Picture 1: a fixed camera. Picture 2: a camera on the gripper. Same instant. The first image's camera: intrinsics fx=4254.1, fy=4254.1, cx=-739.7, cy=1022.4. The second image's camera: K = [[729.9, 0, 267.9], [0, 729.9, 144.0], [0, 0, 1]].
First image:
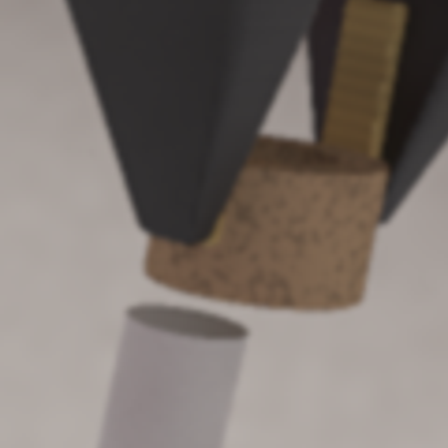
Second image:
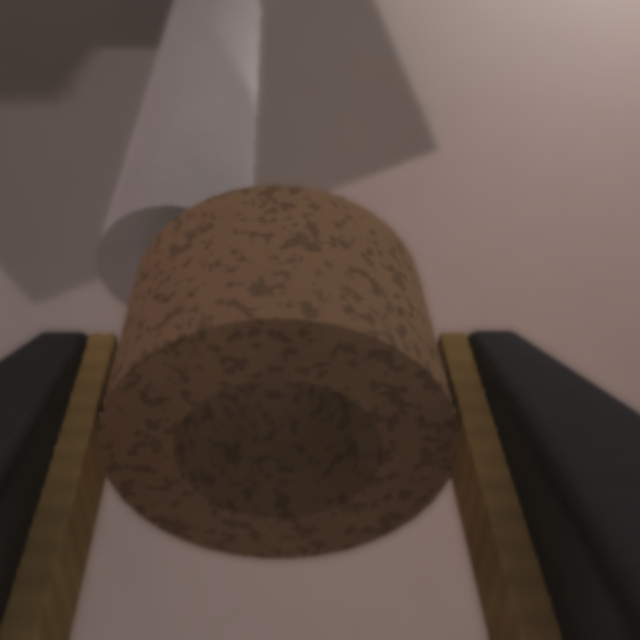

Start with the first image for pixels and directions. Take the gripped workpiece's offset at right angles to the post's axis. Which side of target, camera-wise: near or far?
Far.
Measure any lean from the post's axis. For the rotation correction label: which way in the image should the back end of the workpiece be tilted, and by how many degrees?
Right, 3°
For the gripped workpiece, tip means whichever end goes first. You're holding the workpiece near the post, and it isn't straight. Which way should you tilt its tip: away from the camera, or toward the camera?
away
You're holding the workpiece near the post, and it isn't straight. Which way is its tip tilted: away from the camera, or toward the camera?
toward
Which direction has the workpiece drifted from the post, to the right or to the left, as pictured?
It has drifted to the right.
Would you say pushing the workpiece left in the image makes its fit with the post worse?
No
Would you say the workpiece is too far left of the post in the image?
No
